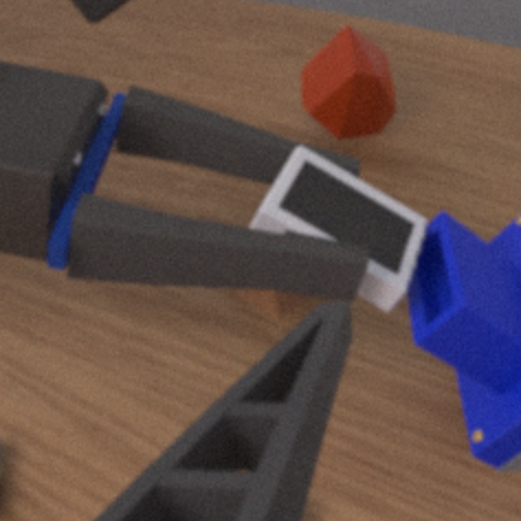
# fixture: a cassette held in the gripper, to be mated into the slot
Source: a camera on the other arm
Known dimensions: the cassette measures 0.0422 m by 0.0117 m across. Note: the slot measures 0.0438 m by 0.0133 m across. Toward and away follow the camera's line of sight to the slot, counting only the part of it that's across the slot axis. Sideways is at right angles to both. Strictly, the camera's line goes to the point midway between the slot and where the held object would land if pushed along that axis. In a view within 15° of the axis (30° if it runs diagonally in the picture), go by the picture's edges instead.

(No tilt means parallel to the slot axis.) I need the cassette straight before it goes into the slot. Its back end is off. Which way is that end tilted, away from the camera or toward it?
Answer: Away from the camera.
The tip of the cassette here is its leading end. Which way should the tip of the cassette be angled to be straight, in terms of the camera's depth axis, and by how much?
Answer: Away from the camera, 18°
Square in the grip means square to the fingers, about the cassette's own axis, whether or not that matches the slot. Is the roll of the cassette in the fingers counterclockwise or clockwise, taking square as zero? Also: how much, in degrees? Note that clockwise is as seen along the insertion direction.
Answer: Clockwise, 10 degrees
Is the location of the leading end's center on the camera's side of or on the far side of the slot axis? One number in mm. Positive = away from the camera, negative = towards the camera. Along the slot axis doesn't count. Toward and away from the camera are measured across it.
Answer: 6.1
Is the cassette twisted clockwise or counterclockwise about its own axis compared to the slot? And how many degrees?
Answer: Clockwise, 11 degrees
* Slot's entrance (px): x=430, y=274
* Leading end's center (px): x=410, y=265
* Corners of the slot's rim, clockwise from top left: x=411, y=248, x=435, y=227, x=451, y=302, x=424, y=325
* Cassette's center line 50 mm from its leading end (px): x=291, y=196
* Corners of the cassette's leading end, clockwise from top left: x=427, y=225, x=405, y=293, x=393, y=309, x=415, y=240
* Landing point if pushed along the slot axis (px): x=421, y=272
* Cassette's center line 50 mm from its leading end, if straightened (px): x=302, y=193
